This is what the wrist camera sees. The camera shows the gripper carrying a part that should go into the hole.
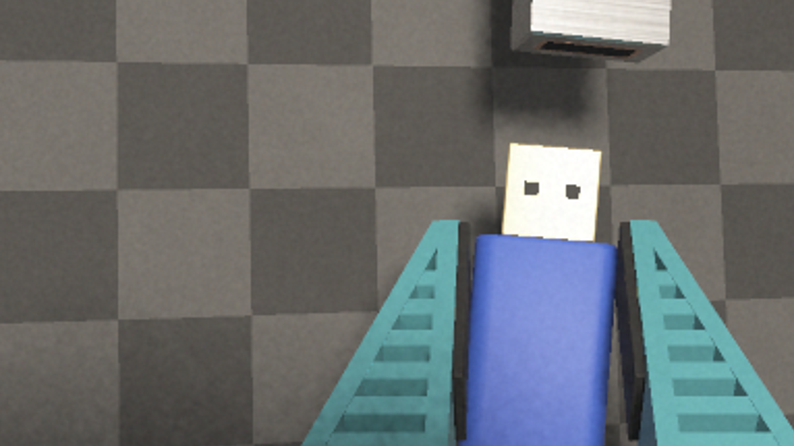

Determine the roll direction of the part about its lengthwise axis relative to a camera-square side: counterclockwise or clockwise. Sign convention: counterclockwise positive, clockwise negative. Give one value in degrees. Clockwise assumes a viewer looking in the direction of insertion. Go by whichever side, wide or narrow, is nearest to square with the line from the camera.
-2
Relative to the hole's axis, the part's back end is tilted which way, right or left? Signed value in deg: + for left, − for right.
2
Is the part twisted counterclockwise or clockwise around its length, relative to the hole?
Counterclockwise
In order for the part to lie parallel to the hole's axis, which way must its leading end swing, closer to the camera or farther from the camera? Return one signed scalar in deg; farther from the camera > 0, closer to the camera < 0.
3
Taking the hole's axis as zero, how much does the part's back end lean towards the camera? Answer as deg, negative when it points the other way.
-3
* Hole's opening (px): [588, 49]
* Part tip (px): [554, 147]
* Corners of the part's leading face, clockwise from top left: [508, 142], [602, 149], [599, 152], [508, 145]
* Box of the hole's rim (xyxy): [538, 41, 638, 57]
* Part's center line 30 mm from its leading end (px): [536, 379]
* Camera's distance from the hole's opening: 16.8 cm
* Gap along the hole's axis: 13.7 mm
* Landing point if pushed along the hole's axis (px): [559, 43]
